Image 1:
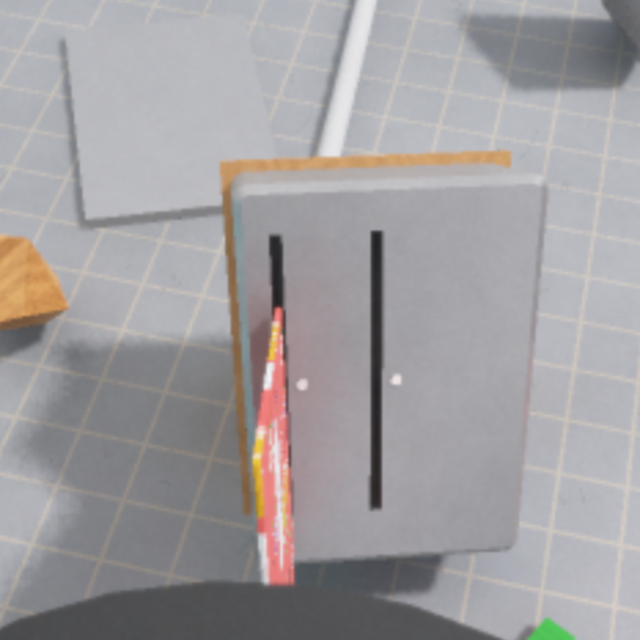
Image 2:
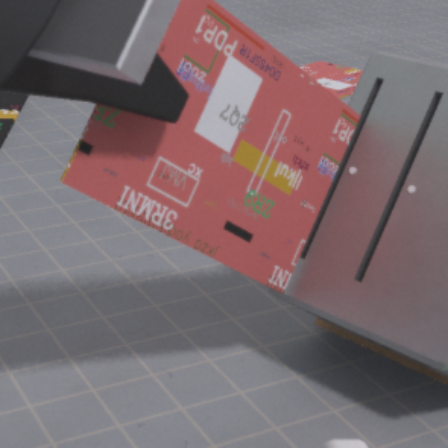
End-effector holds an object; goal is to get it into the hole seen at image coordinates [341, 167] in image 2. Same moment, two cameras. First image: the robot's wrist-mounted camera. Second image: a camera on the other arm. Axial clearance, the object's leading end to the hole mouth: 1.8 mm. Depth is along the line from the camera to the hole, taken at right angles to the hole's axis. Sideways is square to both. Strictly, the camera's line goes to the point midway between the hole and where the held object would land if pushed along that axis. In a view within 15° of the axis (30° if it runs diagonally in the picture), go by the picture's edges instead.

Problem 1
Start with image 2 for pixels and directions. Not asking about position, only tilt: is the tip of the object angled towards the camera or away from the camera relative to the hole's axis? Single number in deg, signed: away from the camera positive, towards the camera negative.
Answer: -4

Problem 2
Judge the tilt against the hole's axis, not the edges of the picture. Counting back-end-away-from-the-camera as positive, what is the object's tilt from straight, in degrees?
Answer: 4 degrees

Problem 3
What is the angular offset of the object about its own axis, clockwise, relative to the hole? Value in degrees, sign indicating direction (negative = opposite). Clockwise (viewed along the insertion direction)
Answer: -1

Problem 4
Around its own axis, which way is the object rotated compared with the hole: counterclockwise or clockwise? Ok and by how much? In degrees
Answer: 1 degree counterclockwise

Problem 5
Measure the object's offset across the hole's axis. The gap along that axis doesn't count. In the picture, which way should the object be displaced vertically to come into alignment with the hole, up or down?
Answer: Up
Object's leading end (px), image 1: [285, 445]
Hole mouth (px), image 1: [281, 385]
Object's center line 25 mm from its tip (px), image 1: [282, 491]
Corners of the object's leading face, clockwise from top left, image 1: [276, 315], [281, 315], [294, 559], [289, 559]
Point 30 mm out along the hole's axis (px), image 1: [291, 432]
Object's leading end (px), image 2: [321, 203]
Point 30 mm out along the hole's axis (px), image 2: [287, 126]
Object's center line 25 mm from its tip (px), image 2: [270, 170]
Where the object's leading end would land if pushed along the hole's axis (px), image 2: [324, 205]
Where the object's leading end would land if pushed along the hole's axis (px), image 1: [285, 442]
